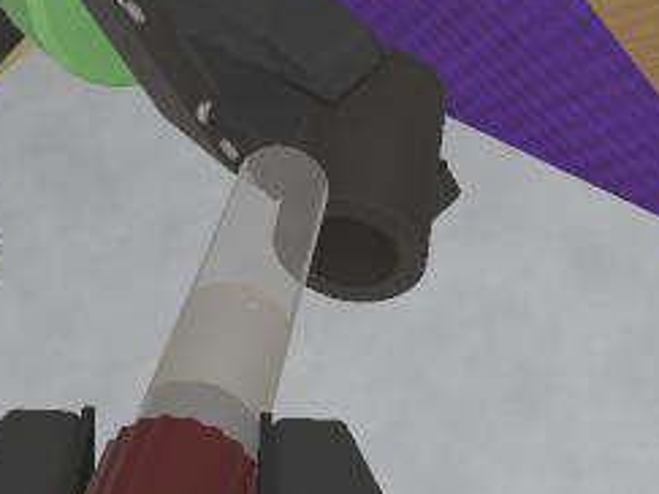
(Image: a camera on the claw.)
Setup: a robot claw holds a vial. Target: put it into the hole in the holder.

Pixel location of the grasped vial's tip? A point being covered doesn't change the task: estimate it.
(284, 182)

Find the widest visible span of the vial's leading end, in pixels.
83 px

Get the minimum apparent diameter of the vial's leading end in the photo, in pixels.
70 px

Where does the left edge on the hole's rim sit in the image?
(298, 240)

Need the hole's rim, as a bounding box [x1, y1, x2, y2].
[298, 217, 399, 286]

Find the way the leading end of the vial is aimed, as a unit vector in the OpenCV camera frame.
[0.17, -0.36, 0.92]

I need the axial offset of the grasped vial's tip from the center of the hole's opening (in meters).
0.0016 m

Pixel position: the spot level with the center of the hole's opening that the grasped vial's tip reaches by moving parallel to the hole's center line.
(286, 174)

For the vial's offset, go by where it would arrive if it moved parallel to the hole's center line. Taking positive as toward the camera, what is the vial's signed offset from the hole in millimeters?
+13.1 mm

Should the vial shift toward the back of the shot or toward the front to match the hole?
Toward the back

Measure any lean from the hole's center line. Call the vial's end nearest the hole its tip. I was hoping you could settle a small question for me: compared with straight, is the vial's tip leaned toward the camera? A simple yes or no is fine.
No

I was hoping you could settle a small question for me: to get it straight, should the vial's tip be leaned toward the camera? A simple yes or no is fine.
Yes
